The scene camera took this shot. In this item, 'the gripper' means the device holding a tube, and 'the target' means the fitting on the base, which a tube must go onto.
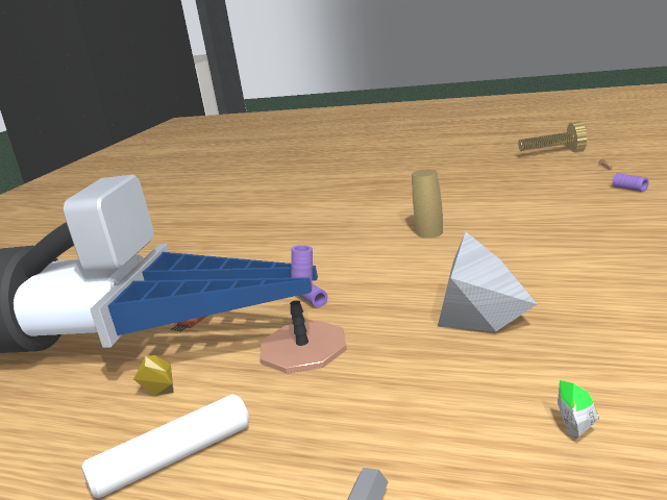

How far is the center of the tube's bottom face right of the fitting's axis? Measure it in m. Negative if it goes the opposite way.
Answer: +0.005
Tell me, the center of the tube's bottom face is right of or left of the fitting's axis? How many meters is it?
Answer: 0.005 m right
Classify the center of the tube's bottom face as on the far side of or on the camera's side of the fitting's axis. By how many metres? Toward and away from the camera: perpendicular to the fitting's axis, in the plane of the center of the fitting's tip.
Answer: 0.004 m to the camera's side
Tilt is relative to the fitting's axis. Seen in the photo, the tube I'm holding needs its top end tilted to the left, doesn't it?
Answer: Yes
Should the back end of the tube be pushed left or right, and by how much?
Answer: Left, 10°
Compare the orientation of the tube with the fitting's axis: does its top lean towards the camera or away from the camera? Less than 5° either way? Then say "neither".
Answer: neither
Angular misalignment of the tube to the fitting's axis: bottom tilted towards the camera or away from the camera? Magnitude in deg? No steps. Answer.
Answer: 1° towards
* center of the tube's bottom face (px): (301, 290)
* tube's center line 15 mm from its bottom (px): (301, 265)
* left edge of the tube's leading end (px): (290, 290)
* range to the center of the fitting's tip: 39.8 cm
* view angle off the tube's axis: 67°
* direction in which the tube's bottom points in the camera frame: [-0.03, 0.94, 0.34]
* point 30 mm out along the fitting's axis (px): (286, 254)
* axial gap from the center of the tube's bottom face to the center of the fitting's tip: 0.009 m
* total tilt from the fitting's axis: 10°
